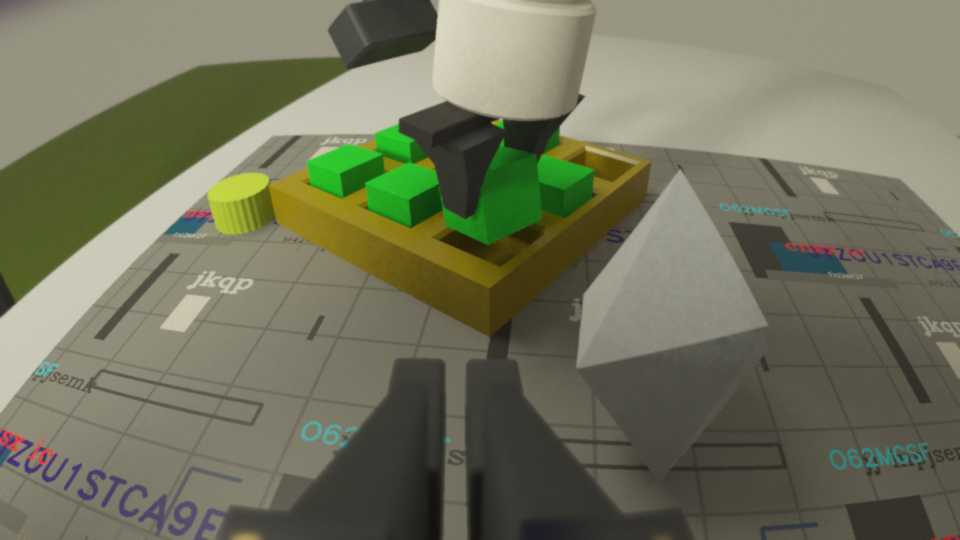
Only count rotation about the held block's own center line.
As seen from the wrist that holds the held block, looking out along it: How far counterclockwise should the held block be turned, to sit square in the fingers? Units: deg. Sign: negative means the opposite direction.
13

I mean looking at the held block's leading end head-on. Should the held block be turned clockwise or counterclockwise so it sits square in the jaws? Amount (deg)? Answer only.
clockwise, 13°

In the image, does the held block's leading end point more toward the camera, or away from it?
away

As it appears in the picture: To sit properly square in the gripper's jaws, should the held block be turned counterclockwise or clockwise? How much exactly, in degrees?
counterclockwise, 13°
